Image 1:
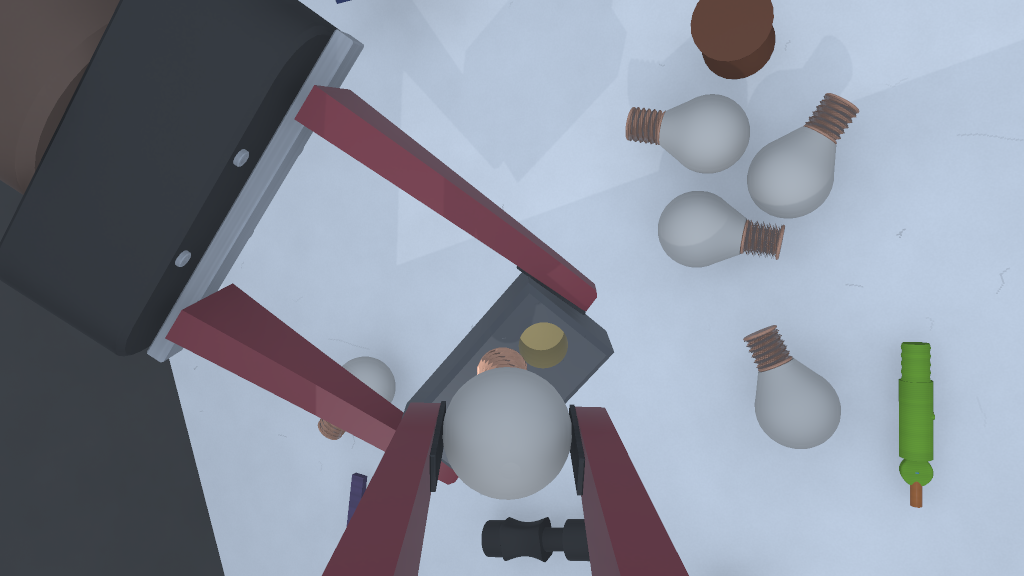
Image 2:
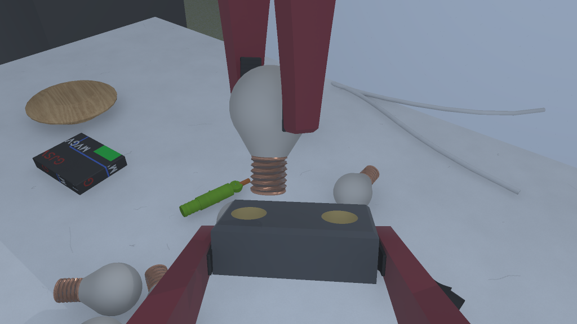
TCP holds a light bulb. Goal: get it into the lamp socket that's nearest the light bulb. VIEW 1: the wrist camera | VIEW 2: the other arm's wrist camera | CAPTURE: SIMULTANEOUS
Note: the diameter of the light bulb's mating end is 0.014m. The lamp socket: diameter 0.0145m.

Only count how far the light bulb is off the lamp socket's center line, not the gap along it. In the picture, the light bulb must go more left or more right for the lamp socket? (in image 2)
More left

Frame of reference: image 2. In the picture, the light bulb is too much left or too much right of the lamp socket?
Too much right

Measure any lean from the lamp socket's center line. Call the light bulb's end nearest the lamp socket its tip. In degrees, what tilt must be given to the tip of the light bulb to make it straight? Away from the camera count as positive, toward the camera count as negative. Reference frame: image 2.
+4°

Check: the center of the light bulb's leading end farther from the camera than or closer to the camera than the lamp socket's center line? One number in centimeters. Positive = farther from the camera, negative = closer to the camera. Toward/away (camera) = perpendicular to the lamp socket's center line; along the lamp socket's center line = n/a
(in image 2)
-0.94

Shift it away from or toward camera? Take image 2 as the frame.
Away

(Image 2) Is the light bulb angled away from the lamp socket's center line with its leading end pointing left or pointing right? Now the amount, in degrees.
left, 2°

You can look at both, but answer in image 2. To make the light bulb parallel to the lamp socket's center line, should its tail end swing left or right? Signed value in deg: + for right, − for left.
-2
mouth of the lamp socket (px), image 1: (543, 345)
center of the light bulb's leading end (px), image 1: (502, 368)
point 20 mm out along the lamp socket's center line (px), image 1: (546, 374)
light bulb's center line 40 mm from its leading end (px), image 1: (509, 452)
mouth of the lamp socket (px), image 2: (249, 213)
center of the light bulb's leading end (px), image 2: (268, 191)
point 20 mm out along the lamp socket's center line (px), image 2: (248, 165)
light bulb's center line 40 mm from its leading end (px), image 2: (271, 84)
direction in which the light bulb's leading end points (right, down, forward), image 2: [-0.03, 0.99, 0.15]
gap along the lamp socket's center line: 1.20 cm
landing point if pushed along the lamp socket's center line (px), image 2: (268, 221)
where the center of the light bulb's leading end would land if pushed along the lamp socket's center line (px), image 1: (502, 352)

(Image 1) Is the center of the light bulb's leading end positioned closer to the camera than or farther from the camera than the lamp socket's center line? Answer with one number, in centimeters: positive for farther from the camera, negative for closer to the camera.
0.14

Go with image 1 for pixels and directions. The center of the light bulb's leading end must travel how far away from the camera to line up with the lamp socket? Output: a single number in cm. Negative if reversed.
-0.14
